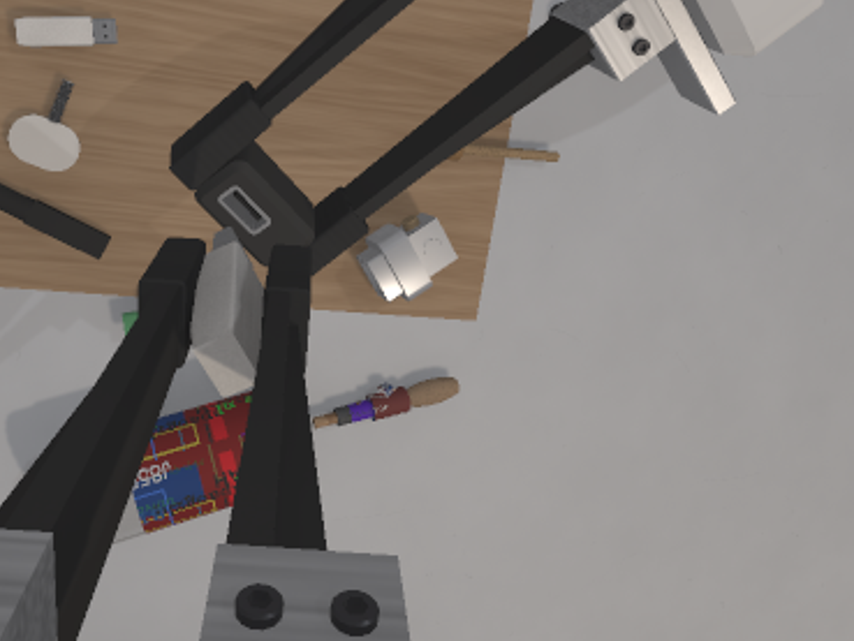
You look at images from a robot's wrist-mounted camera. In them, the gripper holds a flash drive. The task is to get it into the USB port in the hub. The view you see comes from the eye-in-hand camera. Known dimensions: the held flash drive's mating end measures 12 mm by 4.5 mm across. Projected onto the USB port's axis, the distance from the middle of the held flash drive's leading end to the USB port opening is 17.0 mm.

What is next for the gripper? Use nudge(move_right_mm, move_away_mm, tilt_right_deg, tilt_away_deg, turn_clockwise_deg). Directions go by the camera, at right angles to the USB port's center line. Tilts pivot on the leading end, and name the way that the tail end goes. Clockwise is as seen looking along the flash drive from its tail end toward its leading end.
nudge(1.3, -0.8, -3, 9, -14)

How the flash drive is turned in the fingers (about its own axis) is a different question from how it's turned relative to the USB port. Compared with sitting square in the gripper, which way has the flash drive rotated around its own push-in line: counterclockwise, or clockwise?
It has rotated counterclockwise, by 29 degrees.

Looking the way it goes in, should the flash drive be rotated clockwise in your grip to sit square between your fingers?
Yes

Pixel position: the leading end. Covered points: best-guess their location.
(233, 249)

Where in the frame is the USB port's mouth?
(244, 210)

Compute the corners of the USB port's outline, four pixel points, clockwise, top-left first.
(221, 199), (235, 189), (267, 221), (253, 231)

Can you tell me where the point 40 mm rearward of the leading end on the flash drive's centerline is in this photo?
(228, 339)

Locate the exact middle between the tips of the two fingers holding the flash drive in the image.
(237, 279)

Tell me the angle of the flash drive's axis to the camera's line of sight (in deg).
26°

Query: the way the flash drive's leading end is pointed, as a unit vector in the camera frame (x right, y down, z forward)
[-0.06, -0.43, 0.90]

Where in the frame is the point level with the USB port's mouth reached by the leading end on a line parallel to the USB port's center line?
(239, 212)
